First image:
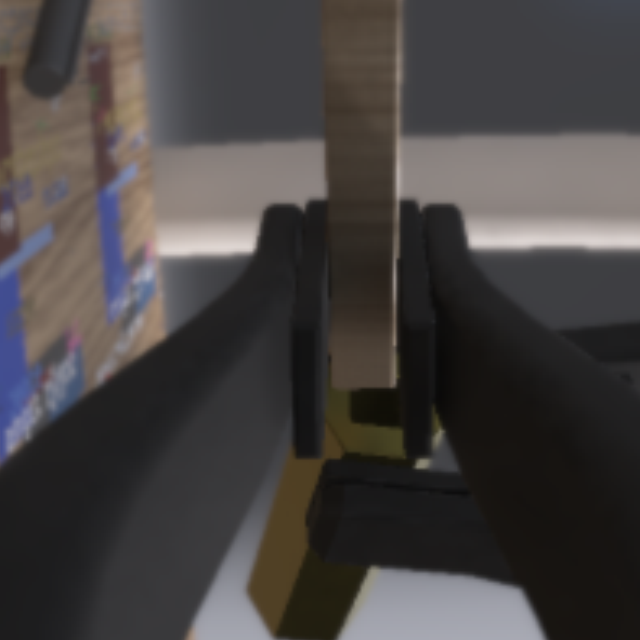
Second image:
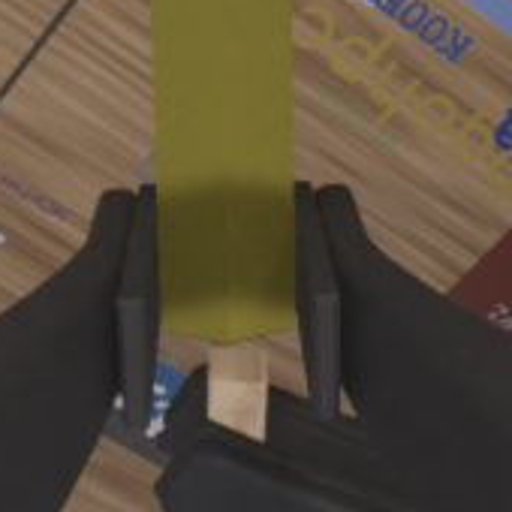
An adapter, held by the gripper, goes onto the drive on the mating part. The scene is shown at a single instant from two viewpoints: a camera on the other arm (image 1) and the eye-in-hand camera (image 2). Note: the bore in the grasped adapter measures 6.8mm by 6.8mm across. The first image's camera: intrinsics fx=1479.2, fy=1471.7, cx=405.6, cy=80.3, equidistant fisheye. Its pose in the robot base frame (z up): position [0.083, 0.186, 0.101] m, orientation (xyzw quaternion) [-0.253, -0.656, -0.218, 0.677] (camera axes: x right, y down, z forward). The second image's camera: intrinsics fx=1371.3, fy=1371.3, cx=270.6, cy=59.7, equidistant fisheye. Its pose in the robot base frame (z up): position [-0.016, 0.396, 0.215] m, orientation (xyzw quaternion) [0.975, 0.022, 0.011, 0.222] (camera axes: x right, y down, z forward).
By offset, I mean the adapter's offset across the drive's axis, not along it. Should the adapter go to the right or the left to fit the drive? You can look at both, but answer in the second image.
It should go to the right.

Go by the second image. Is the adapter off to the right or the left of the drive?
It's off to the left.

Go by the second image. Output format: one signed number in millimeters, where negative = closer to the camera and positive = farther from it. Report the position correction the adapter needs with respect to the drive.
2

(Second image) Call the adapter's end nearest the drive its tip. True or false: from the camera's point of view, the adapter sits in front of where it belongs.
True

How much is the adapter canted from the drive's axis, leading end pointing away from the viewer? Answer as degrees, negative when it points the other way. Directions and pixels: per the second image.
-12.1

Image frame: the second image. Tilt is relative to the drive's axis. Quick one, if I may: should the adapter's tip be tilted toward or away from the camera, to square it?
Away
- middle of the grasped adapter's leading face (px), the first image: [381, 400]
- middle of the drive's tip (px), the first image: [363, 364]
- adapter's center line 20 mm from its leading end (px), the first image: [343, 497]
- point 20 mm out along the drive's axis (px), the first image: [363, 478]
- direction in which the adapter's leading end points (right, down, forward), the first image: [0.23, -0.73, -0.65]
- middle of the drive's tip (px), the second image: [237, 364]
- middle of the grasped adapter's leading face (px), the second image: [228, 317]
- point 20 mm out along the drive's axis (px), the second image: [244, 205]
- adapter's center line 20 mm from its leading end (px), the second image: [224, 133]
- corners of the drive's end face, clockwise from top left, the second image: [209, 347], [266, 349], [267, 382], [208, 381]
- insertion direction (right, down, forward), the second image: [-0.05, 0.92, 0.38]
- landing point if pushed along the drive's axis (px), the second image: [226, 374]
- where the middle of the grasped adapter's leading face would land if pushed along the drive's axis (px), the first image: [381, 355]

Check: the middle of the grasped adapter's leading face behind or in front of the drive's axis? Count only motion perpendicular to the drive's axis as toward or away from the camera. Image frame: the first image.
behind

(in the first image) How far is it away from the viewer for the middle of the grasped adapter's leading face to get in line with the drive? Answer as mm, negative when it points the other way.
-1
